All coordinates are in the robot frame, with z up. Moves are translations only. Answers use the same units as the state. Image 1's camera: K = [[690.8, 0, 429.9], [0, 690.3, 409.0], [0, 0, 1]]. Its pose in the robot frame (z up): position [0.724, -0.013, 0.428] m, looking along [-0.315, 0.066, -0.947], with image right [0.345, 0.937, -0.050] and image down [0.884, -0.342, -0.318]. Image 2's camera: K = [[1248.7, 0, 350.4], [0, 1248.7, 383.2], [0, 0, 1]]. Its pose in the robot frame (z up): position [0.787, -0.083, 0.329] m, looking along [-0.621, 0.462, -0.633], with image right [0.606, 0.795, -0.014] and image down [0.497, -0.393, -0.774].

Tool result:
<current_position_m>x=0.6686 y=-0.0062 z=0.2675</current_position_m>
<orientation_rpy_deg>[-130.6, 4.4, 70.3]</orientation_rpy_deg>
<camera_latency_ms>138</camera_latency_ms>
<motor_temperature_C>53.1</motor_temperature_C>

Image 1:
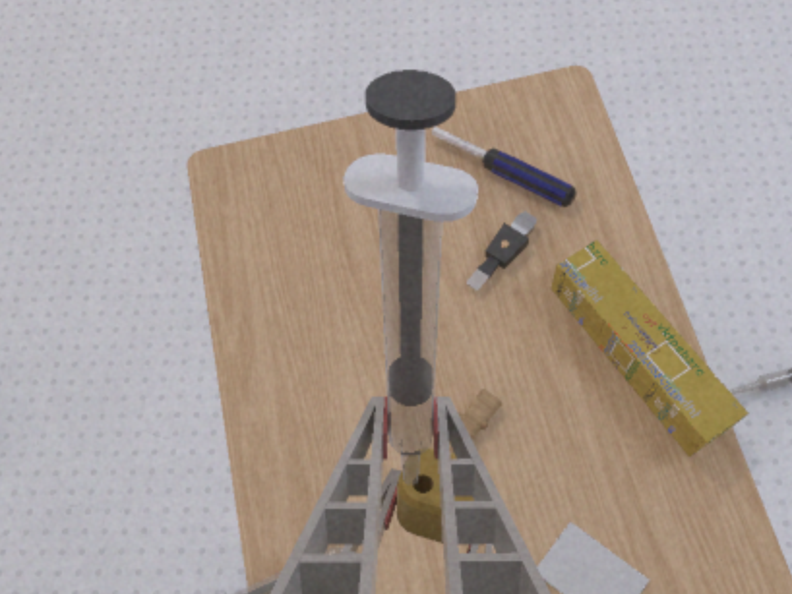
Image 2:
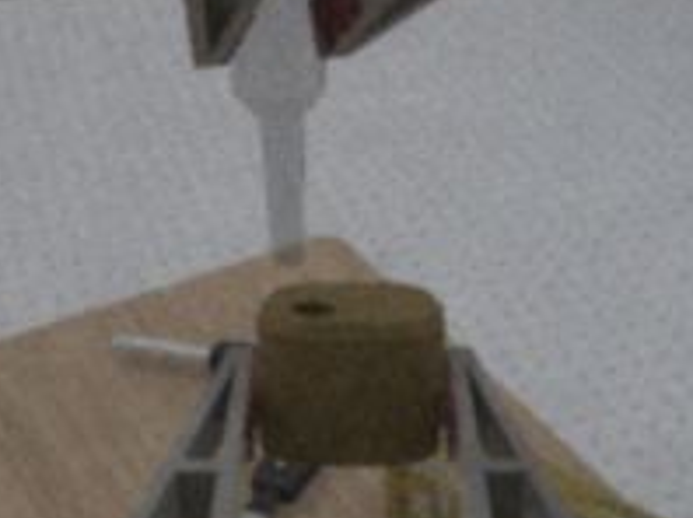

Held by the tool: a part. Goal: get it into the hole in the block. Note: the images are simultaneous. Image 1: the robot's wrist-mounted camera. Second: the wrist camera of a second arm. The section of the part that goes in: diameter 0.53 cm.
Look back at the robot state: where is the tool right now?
x=0.6686 y=-0.0062 z=0.2675
